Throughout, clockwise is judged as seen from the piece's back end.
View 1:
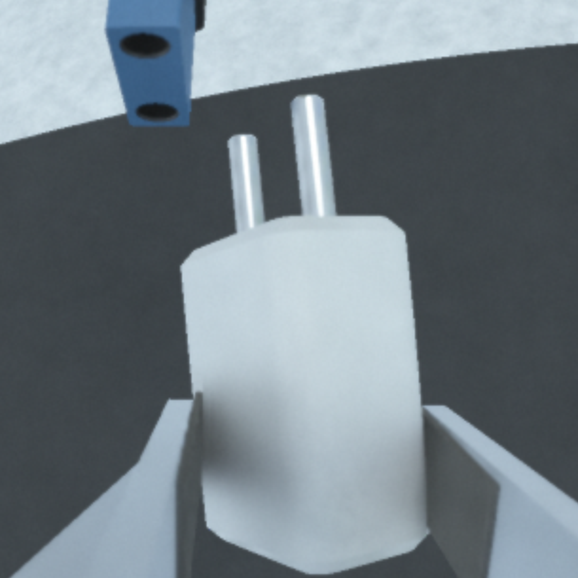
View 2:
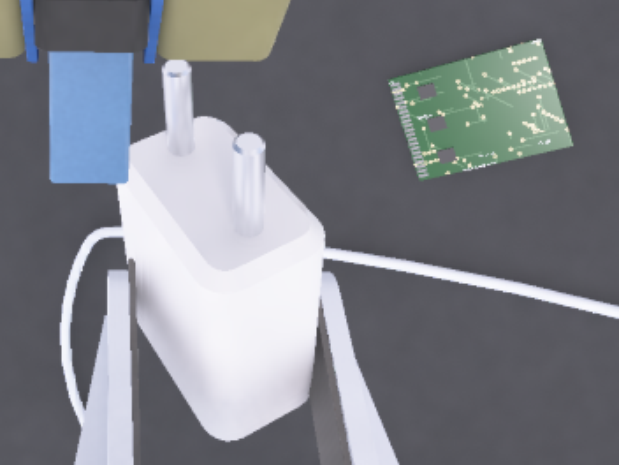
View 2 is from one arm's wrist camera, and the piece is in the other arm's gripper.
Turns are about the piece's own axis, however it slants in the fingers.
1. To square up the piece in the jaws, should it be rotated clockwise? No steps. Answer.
No

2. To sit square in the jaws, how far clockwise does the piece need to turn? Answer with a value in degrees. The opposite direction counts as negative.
-26
